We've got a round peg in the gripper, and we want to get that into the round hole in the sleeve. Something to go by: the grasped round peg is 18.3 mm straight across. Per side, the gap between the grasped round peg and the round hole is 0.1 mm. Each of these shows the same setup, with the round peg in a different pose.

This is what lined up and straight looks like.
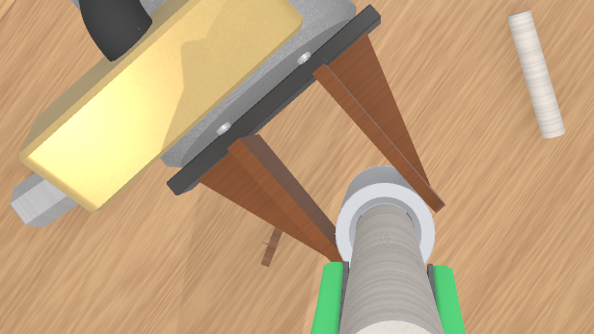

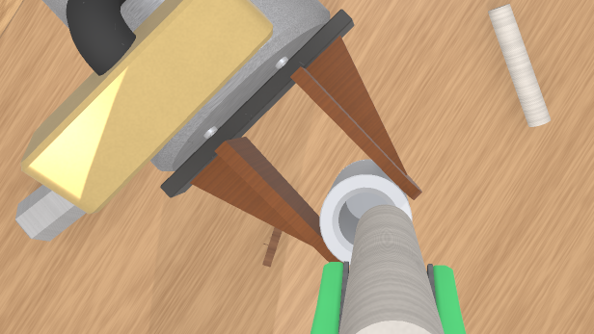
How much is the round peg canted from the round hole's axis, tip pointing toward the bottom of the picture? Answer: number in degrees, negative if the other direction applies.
0

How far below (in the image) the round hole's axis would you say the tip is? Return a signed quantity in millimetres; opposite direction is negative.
1

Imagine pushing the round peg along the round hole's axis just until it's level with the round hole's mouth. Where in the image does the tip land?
(384, 224)

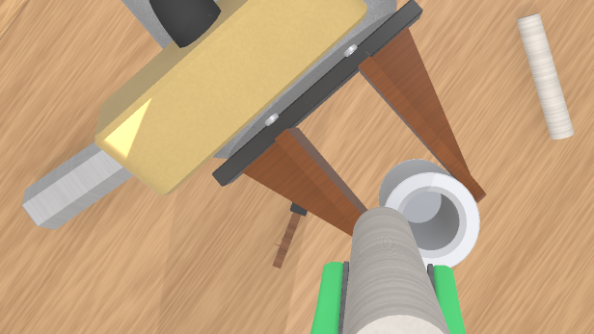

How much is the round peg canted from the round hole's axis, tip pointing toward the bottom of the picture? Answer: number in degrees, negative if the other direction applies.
0

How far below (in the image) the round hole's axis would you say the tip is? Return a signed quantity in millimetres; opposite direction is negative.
4

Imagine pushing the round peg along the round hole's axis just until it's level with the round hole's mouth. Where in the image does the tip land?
(381, 233)

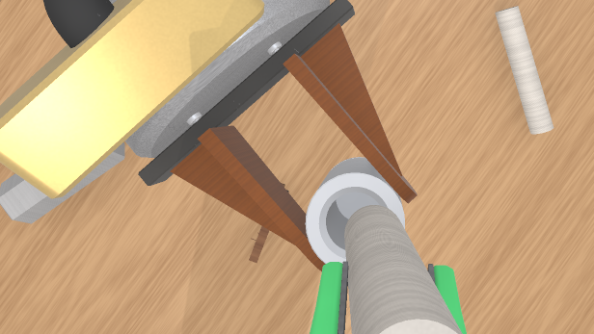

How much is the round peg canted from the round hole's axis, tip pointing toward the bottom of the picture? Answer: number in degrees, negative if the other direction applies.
0

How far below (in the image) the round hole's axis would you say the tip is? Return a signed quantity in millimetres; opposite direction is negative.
3

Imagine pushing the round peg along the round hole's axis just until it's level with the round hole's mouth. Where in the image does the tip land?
(373, 234)

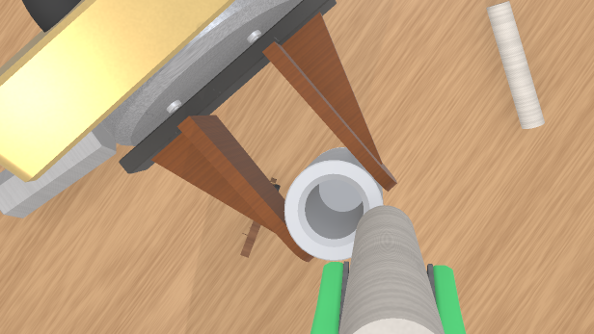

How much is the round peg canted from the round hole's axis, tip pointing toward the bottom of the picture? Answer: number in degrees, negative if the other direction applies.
0

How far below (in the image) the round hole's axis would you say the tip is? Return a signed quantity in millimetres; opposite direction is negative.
7

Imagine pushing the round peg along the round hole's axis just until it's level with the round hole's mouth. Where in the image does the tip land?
(385, 234)

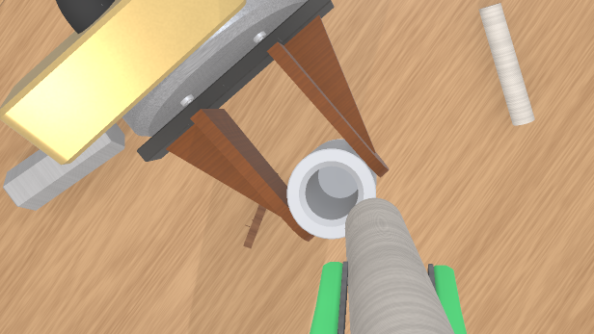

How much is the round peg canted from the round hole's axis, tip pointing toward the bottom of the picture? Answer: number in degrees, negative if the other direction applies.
-3

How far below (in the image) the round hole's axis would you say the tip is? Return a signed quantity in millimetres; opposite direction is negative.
7

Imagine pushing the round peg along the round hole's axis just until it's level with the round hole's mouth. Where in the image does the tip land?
(374, 214)
